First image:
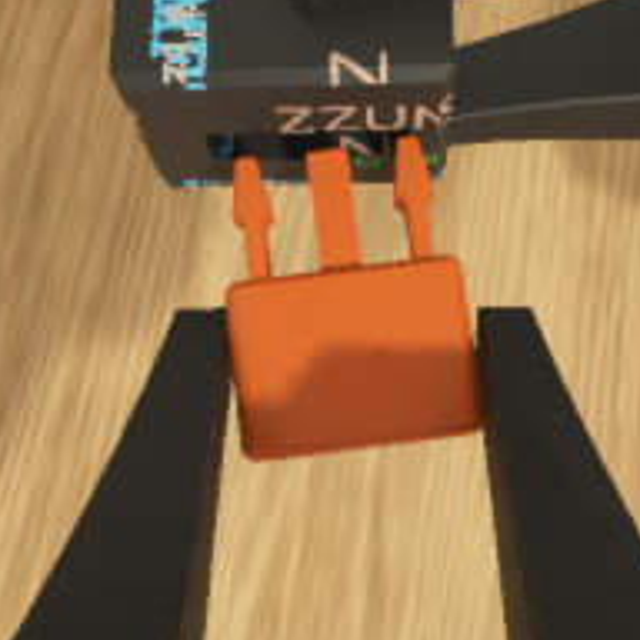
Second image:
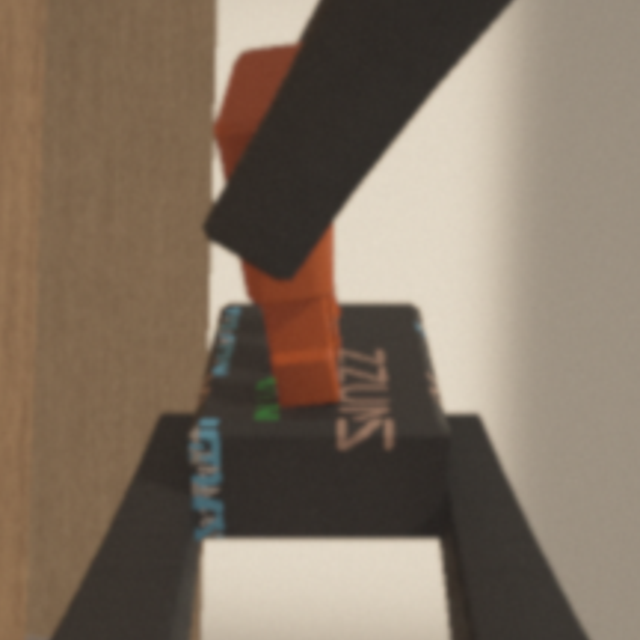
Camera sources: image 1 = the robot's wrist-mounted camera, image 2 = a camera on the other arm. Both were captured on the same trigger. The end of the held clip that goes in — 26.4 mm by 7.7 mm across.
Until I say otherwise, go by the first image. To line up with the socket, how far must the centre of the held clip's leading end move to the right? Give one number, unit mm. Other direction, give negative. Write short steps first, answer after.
Leading end at (327, 157), socket at (309, 145)
Gap along the axis ≈ 2.0 mm
Pushed straight in, it lands at (327, 143)
Its miss has a component of 18.1 px to the right
Scale that way ≈ 7.48 px/mm
Offset = 18.1 / 7.48 = 2.4 mm
So: -2.4

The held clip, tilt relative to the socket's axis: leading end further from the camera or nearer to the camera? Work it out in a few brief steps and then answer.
If it were straight, the held clip would be seen about 65° from end-on
It's seen about 72° from end-on
Its rear end leans 72 - 65 = 7° further from the camera, so its leading end points nearer to the camera
So: Nearer
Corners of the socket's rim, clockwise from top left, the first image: (202, 133), (411, 128), (410, 156), (213, 161)
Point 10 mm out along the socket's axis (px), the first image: (308, 214)
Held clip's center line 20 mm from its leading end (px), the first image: (346, 304)
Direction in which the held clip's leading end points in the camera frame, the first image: [-0.13, -0.97, 0.21]
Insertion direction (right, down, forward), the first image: [0.00, -0.94, 0.34]
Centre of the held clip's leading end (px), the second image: (311, 354)
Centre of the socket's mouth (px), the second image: (308, 360)
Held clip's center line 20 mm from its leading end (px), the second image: (290, 222)
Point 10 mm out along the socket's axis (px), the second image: (307, 294)
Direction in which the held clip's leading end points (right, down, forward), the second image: [0.13, 0.83, 0.54]
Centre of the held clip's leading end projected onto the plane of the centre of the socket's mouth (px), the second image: (311, 367)
